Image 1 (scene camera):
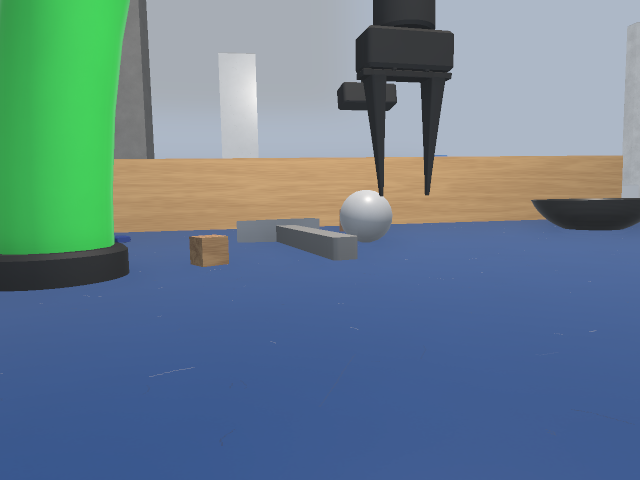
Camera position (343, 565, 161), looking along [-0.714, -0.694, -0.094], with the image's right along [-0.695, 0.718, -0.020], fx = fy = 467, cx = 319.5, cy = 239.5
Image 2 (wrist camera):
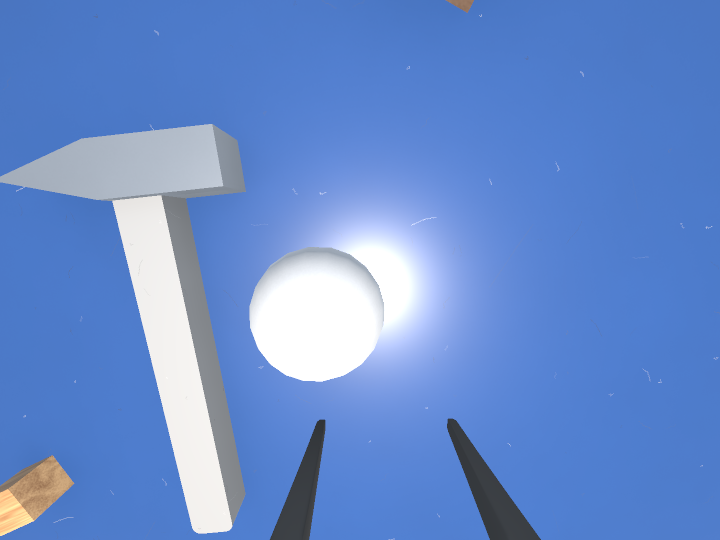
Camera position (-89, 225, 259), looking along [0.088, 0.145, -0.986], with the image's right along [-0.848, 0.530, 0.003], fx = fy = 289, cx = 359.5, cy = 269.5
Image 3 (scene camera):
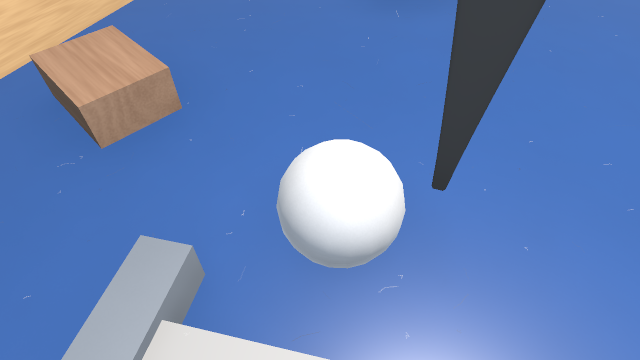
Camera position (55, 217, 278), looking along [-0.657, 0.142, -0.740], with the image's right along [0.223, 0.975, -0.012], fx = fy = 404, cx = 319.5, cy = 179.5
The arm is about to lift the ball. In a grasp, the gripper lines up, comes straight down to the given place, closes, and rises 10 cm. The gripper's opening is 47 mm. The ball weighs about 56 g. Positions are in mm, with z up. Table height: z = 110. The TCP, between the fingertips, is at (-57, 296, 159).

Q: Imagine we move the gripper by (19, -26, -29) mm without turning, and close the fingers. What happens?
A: A finger catches its edge, and pushes it aside.

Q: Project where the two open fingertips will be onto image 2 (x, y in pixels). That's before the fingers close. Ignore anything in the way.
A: (268, 359) and (366, 358)

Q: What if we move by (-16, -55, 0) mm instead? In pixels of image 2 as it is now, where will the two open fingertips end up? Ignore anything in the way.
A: (277, 286) and (410, 285)

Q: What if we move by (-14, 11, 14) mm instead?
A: (371, 458) and (509, 457)

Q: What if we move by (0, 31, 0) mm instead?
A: (368, 483) and (485, 482)
